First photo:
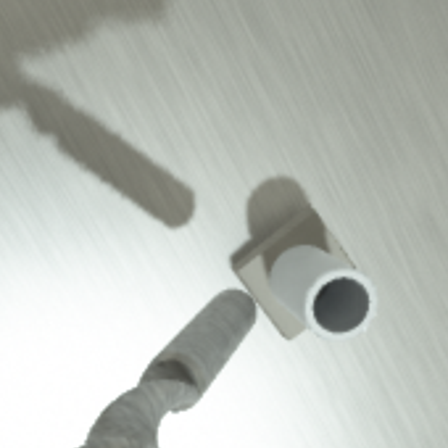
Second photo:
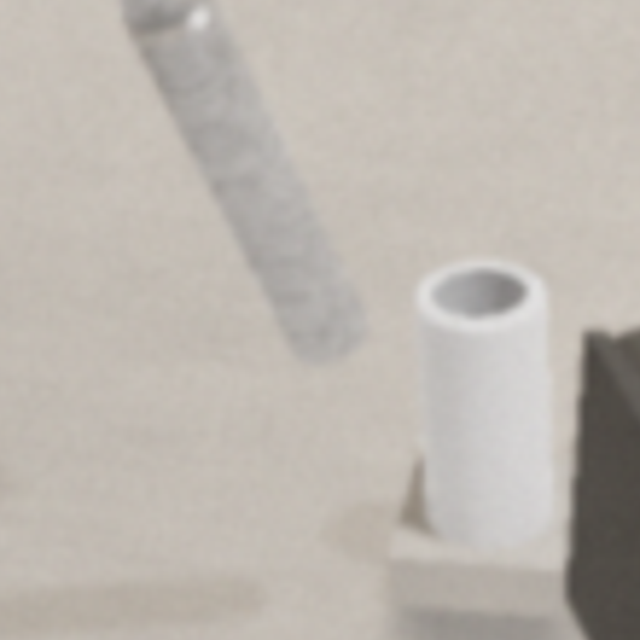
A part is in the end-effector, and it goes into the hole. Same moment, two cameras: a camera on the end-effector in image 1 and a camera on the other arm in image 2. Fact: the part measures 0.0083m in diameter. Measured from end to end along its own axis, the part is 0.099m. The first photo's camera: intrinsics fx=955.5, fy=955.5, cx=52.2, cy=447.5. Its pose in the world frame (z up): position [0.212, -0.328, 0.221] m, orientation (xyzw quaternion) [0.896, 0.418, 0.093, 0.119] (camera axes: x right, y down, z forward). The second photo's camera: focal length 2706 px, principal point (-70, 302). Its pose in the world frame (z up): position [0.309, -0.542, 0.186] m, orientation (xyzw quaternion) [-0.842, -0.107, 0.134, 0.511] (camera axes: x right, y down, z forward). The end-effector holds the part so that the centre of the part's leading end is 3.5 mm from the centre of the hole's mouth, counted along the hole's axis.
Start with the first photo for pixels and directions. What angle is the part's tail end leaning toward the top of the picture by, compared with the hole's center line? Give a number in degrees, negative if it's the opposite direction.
-0.9

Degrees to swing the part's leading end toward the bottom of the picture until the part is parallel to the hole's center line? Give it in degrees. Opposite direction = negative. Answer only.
0.9

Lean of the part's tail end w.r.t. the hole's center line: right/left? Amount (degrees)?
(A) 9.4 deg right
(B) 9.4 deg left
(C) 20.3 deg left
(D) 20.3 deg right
C

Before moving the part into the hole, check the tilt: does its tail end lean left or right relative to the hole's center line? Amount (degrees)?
left, 20.3 deg
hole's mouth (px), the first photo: (341, 305)
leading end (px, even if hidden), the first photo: (233, 311)
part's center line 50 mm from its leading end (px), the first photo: (161, 397)
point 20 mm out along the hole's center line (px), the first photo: (378, 331)
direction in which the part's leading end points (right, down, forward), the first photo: [0.34, -0.34, 0.88]
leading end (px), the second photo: (332, 338)
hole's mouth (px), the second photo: (479, 293)
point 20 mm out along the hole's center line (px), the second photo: (471, 117)
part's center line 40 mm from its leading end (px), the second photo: (185, 42)
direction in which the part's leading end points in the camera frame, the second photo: [0.41, 0.66, 0.63]
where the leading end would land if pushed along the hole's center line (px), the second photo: (334, 369)
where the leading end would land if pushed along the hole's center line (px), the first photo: (229, 307)

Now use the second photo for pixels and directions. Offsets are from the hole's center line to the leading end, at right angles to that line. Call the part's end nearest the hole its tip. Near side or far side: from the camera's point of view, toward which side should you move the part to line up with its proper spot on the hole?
Far side

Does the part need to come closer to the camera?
No.
